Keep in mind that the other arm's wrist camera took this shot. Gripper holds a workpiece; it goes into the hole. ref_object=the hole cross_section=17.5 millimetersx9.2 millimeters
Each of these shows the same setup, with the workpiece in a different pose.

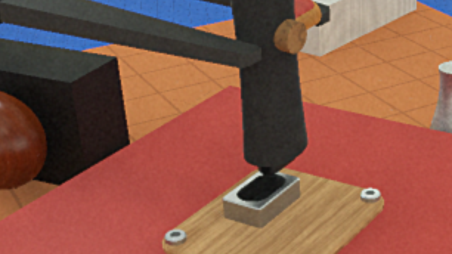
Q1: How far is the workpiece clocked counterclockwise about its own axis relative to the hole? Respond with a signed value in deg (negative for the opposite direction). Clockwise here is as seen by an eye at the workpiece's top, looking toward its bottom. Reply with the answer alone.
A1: -5
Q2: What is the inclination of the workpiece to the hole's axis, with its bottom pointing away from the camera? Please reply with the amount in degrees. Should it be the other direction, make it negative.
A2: 5

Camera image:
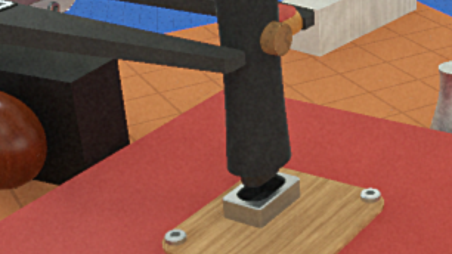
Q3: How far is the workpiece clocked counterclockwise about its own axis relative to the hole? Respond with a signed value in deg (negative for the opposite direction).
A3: 0
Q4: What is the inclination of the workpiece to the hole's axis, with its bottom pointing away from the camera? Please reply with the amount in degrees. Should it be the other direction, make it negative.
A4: 0

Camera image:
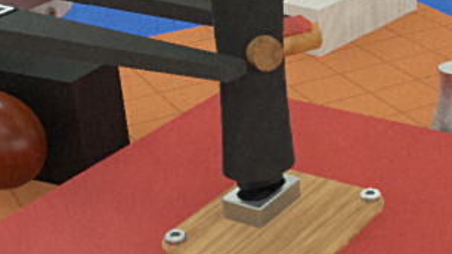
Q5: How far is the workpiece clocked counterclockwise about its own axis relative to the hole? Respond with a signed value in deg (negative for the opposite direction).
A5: -28
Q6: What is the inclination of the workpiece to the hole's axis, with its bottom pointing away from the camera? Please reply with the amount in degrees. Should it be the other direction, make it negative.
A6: 3

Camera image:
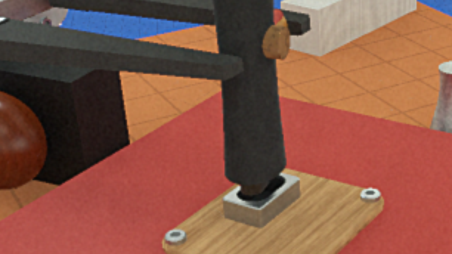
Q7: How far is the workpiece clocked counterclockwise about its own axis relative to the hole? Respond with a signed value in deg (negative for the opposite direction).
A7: 12
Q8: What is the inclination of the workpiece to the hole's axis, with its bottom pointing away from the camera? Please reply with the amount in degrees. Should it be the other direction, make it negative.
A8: 0

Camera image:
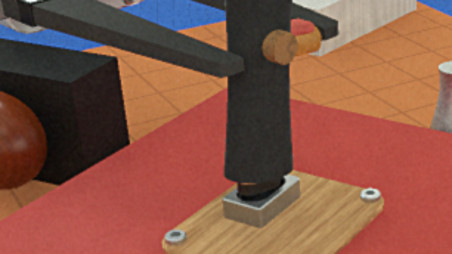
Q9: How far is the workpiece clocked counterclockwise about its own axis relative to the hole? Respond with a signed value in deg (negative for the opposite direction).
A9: -15
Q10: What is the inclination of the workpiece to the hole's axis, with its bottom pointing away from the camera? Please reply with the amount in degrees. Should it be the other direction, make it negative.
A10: -5

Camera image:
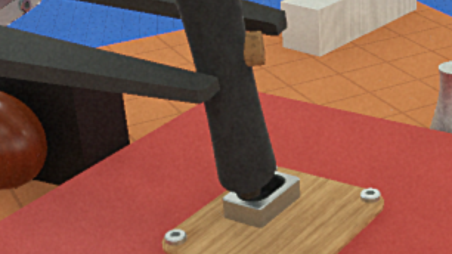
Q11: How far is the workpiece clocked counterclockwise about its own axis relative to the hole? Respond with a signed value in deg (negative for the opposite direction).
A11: 31
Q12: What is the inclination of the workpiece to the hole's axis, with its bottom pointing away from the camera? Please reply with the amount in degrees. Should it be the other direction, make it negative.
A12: 10

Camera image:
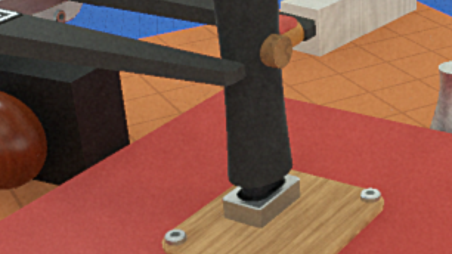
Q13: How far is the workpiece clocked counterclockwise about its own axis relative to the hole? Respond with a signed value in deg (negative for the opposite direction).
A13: -1
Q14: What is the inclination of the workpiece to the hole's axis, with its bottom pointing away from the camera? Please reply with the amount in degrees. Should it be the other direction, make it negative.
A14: 0

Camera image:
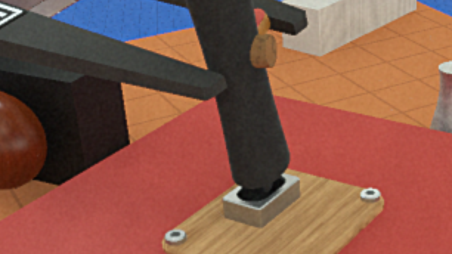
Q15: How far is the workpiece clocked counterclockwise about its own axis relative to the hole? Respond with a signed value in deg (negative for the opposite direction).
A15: 16
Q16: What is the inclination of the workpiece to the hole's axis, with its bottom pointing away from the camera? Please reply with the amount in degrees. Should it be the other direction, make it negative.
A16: 9
